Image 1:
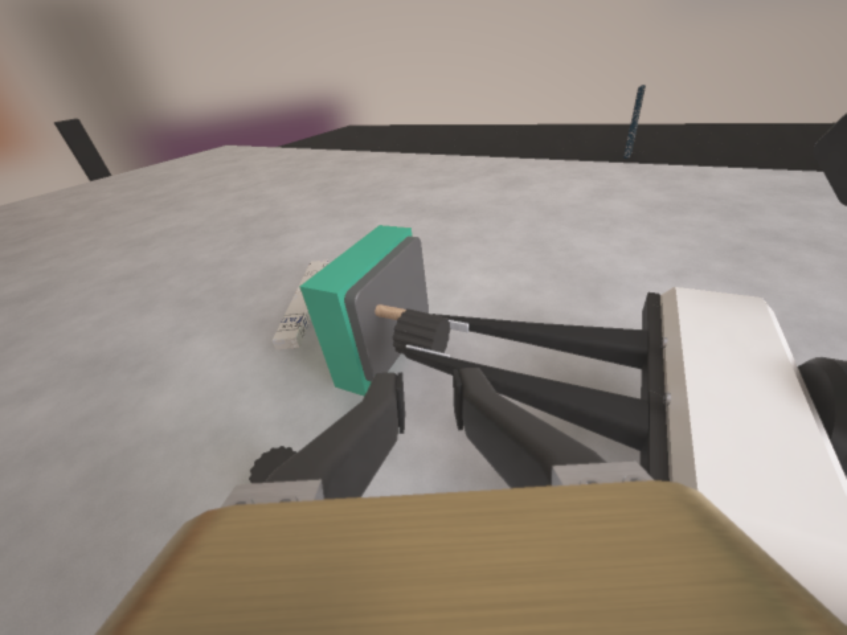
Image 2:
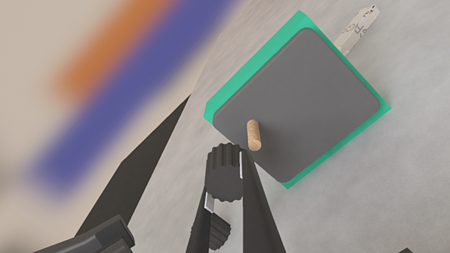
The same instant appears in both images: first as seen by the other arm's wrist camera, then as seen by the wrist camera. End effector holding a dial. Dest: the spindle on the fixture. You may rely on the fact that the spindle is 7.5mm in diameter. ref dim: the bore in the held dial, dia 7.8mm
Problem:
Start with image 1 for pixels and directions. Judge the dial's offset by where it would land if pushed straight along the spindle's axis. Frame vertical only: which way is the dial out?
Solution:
Toward the bottom

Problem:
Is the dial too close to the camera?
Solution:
Yes.

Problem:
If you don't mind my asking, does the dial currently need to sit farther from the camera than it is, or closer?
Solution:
farther
